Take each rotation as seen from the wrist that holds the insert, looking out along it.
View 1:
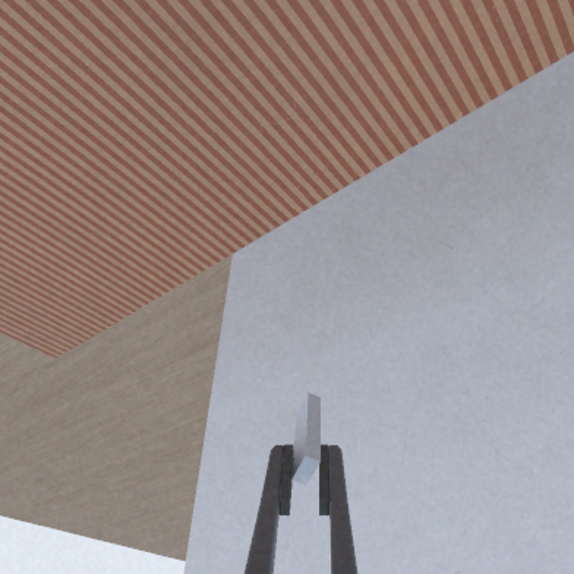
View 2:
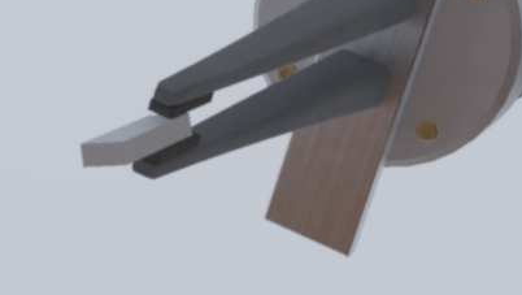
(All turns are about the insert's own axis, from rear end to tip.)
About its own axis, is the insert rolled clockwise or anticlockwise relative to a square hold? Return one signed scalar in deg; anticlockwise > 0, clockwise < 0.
-25.7
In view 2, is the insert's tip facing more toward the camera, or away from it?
toward
